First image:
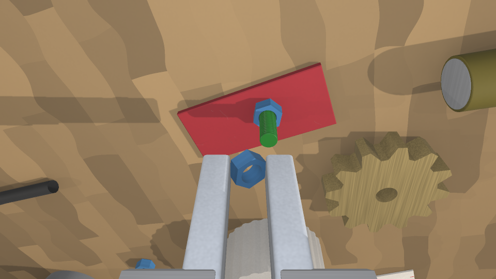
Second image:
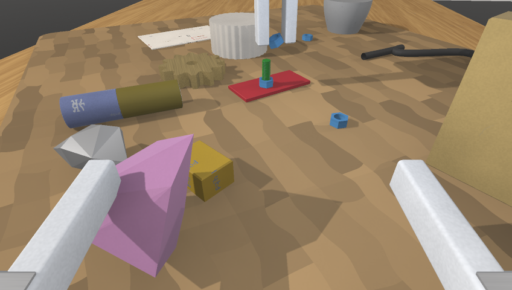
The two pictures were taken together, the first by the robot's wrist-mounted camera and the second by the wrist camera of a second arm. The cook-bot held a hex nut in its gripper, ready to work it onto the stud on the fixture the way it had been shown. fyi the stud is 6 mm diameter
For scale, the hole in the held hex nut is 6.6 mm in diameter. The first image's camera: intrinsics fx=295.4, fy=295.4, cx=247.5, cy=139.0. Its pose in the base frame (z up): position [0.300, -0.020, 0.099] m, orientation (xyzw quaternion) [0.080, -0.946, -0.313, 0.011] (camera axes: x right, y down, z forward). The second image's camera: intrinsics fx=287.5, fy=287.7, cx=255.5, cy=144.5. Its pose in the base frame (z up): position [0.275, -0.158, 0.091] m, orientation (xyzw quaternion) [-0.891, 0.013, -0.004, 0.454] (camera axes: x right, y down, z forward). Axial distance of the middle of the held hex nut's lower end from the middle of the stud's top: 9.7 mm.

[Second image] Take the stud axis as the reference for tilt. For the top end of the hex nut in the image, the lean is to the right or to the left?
left
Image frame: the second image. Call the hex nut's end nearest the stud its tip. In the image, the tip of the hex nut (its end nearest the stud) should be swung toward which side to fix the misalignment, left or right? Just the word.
left
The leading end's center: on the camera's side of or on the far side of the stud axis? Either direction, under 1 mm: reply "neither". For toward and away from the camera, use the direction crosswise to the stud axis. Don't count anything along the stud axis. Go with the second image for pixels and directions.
far side
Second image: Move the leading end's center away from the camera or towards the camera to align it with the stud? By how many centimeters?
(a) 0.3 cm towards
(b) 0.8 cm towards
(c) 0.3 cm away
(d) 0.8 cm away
a
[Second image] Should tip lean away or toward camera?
toward
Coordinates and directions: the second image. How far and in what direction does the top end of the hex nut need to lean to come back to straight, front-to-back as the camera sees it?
9° away from the camera
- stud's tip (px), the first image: (268, 140)
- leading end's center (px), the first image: (244, 163)
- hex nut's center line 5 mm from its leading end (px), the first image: (251, 173)
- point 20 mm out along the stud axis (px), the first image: (270, 185)
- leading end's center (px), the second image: (277, 44)
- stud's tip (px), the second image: (266, 60)
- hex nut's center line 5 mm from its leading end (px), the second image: (274, 37)
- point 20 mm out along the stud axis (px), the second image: (266, 29)
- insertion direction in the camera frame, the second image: [0.00, 0.81, 0.59]
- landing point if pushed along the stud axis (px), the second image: (276, 58)
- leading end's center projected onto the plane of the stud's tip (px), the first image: (245, 144)
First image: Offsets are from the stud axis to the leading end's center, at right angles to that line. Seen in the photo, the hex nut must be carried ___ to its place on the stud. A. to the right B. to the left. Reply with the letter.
A
